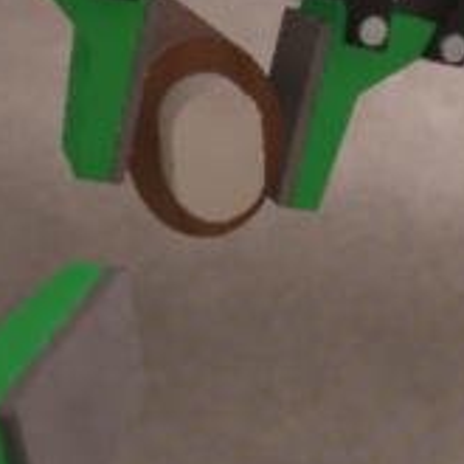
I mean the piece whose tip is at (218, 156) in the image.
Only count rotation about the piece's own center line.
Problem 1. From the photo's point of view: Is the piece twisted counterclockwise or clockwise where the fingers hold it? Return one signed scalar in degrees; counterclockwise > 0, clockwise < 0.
17
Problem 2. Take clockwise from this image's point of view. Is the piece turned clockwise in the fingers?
No
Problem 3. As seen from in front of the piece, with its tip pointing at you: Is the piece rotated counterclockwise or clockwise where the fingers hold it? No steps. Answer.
Counterclockwise
